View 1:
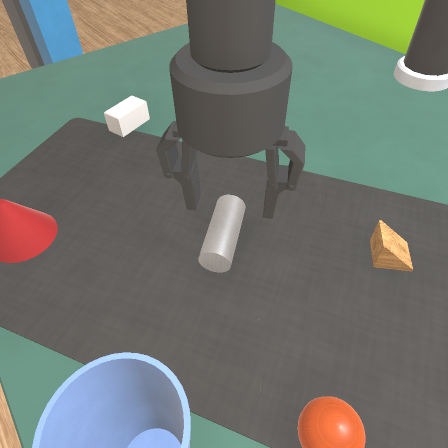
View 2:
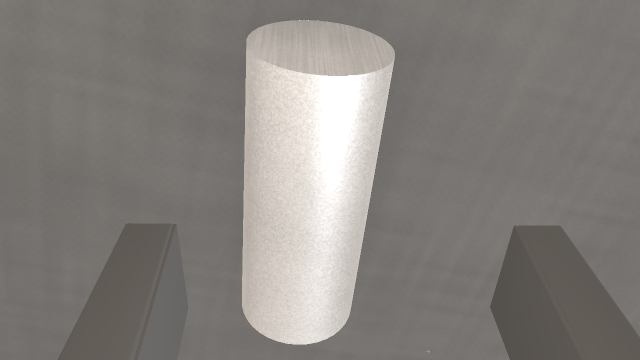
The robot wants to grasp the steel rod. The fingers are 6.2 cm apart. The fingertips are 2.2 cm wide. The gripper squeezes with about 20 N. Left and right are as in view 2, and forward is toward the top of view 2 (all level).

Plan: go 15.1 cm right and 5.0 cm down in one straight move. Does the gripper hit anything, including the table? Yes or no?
Yes
